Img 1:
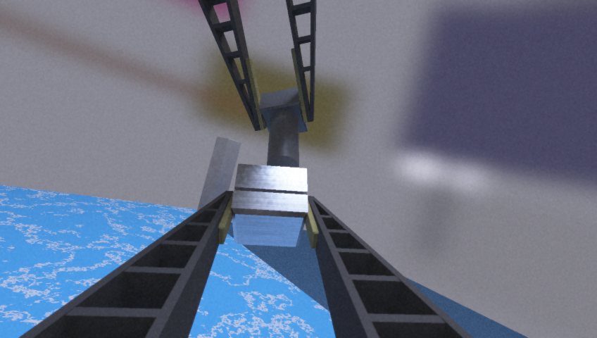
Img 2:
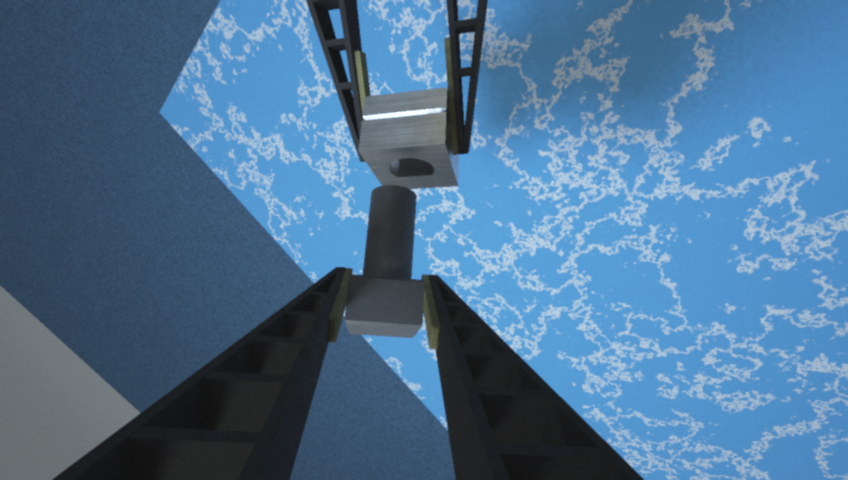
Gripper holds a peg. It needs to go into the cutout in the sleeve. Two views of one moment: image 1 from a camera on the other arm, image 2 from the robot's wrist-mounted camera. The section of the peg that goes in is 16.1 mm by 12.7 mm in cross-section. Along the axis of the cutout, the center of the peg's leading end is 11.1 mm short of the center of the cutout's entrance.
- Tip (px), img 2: (394, 195)
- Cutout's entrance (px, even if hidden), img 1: (270, 186)
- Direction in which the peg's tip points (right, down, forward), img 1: [0.01, 0.78, -0.62]
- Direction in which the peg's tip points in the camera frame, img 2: [0.05, -0.93, 0.36]

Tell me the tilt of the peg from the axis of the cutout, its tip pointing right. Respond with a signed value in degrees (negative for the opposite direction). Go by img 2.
0
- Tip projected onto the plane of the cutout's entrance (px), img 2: (396, 168)
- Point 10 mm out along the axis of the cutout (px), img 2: (410, 194)
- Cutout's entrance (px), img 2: (411, 169)
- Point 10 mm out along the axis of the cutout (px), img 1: (271, 170)

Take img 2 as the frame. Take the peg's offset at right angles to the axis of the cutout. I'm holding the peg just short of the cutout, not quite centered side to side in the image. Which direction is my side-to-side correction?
Rightward.

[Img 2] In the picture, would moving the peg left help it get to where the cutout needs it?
No
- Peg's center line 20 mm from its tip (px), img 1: (283, 137)
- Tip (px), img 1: (282, 166)

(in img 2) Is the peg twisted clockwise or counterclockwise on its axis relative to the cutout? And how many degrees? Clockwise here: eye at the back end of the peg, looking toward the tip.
20° clockwise
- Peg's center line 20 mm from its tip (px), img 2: (389, 249)
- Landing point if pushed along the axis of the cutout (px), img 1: (282, 184)

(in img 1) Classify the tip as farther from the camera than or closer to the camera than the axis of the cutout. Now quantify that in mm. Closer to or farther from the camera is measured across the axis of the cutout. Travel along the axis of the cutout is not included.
2 mm closer
